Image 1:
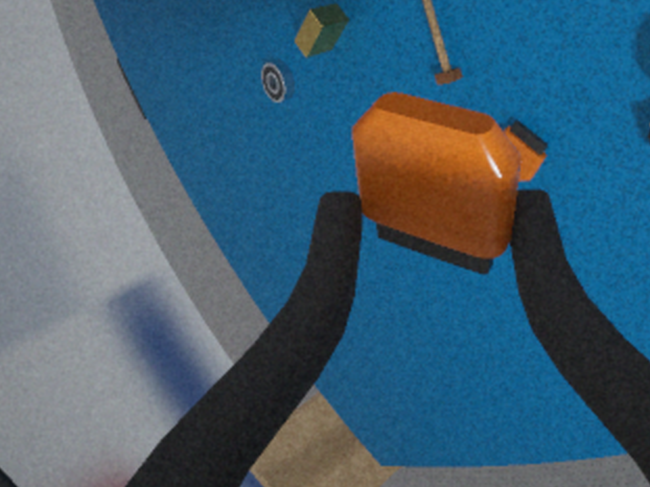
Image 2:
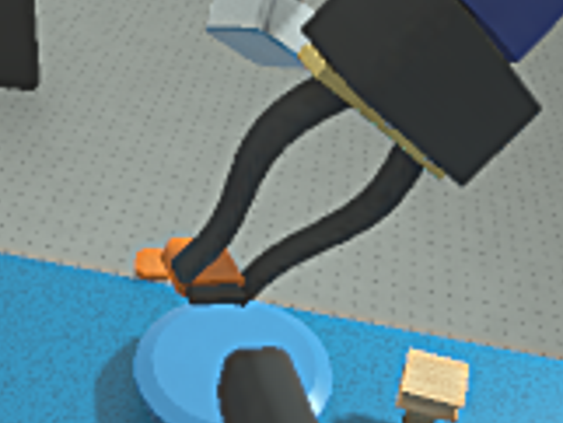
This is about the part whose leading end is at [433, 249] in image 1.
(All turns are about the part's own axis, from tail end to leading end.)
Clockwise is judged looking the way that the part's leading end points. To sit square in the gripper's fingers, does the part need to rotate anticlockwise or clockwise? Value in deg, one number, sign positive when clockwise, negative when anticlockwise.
-26

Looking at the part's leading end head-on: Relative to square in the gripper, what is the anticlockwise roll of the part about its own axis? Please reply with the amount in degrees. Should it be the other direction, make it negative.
26

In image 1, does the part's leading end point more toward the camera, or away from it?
Away

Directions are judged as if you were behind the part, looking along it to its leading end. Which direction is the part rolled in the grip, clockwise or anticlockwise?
Clockwise
